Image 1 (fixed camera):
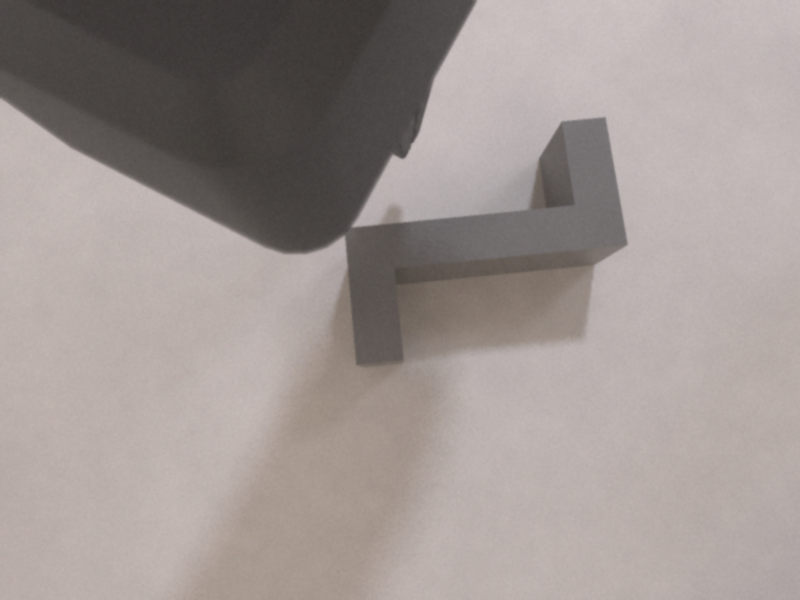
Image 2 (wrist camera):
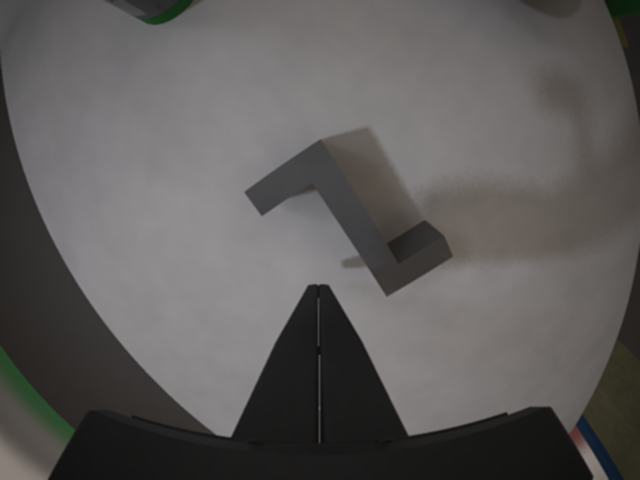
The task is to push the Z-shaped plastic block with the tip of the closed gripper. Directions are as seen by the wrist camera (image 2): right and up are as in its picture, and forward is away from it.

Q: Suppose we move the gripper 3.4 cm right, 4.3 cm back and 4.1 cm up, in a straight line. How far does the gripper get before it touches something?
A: All the way
